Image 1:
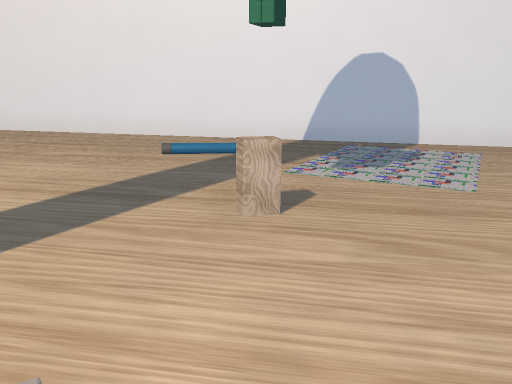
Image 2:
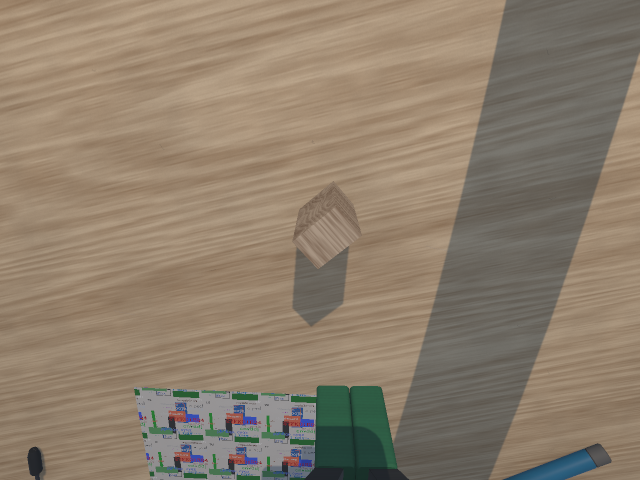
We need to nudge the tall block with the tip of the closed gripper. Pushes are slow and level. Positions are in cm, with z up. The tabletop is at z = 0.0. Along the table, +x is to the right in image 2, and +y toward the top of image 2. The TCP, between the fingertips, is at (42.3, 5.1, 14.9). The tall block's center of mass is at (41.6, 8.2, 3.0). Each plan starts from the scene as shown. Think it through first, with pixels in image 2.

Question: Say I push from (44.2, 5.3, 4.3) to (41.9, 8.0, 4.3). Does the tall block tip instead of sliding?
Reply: Center of mass: (326, 220)
Path: (367, 272) to (331, 231)
The push is 4.3 cm up, and the edge of the base is 1.1 cm past the center of mass.
Tipping takes table friction over about 0.3, and most tables have more.
Answer: Yes

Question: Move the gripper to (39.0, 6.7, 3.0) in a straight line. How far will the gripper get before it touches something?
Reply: Path of the gripper's tip: (347, 414) to (284, 242)
Height above the table: 14.9 cm to 3.0 cm
After 9.4 cm, a finger hits the tall block at (312, 263).
Answer: About 9.4 cm
